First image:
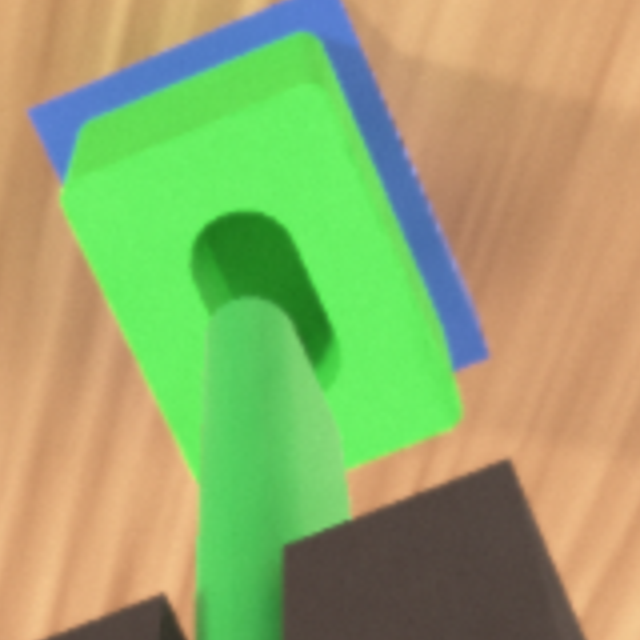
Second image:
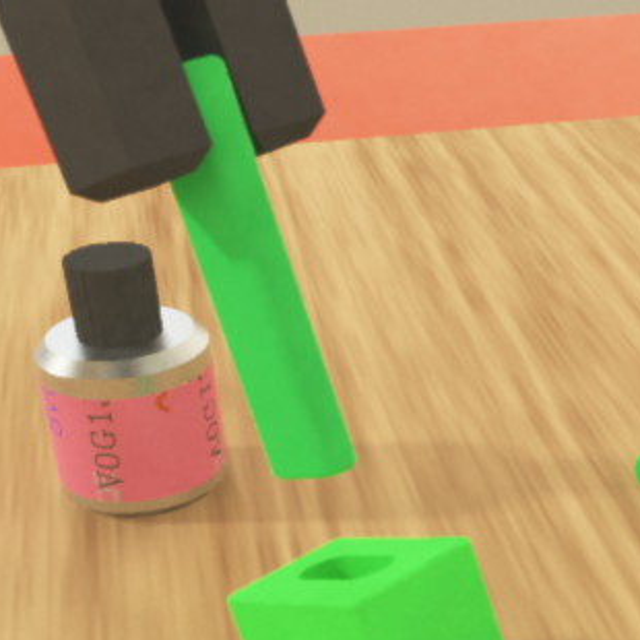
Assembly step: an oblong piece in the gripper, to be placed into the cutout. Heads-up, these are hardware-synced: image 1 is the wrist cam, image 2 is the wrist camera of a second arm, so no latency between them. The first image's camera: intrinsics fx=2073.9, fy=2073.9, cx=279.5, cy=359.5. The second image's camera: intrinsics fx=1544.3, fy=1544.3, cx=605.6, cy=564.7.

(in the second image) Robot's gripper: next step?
It's lined up and straight, so guide it straight in.
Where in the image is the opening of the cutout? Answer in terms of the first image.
(266, 310)
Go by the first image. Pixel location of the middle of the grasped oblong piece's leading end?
(273, 388)
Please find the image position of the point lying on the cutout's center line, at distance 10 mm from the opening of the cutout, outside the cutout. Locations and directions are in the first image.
(267, 365)
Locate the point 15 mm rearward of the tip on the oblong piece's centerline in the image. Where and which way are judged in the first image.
(278, 490)
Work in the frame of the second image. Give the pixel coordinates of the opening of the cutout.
(345, 567)
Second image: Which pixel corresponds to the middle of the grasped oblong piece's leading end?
(316, 472)
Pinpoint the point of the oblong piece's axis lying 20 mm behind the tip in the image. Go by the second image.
(259, 308)
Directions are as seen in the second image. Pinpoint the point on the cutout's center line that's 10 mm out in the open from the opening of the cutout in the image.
(318, 490)
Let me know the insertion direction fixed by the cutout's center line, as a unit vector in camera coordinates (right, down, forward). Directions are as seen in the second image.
[0.27, 0.91, 0.30]
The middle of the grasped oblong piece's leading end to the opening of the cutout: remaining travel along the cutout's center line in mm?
12.2 mm
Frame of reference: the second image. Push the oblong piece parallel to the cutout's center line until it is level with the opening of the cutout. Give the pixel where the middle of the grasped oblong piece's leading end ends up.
(350, 567)
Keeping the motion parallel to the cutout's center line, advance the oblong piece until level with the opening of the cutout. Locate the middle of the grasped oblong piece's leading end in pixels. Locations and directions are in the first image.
(271, 319)
